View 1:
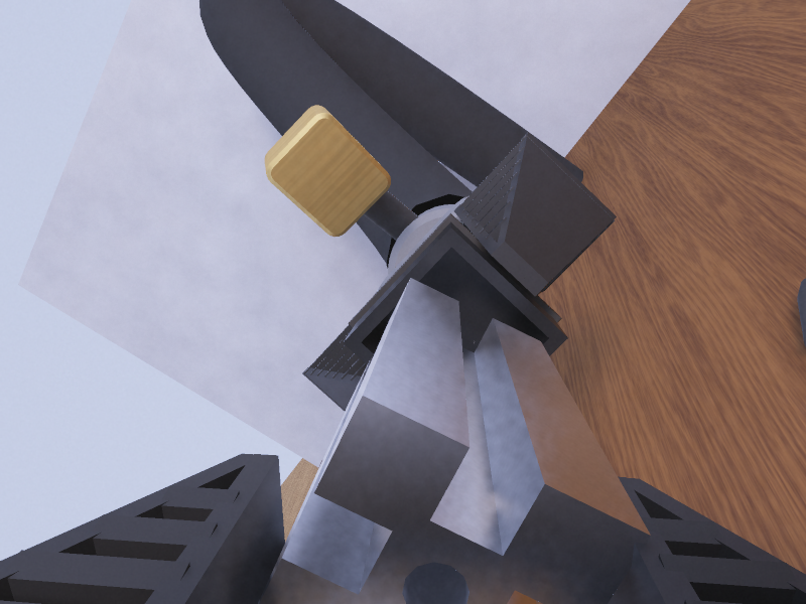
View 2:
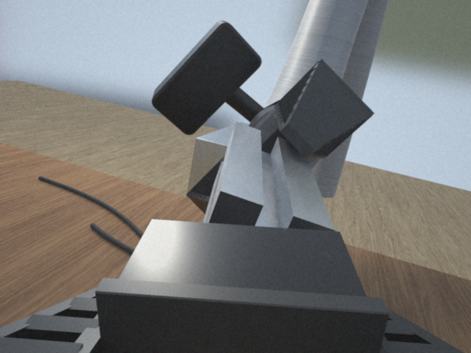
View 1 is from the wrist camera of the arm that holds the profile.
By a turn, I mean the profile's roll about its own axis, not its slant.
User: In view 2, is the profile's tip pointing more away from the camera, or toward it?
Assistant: toward
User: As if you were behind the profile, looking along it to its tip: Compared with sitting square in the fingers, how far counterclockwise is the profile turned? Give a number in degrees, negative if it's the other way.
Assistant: -24
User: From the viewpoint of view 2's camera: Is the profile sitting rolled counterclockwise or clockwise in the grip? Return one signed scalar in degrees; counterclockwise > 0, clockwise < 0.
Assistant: +24
